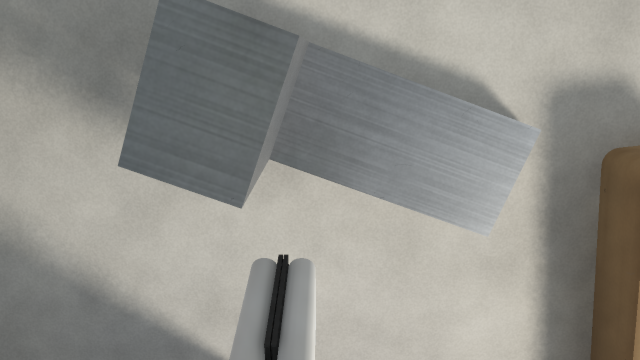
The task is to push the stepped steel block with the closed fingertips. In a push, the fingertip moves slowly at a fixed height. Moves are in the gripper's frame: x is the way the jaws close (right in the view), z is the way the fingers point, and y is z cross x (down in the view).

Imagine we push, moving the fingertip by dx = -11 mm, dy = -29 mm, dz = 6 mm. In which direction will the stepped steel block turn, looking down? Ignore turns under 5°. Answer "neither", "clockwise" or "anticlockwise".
clockwise

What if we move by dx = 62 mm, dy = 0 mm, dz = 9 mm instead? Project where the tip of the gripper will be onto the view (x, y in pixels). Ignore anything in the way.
[533, 265]

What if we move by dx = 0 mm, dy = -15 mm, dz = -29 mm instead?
[266, 336]

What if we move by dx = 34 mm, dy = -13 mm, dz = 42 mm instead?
[407, 163]

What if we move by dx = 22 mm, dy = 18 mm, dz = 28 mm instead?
[364, 271]
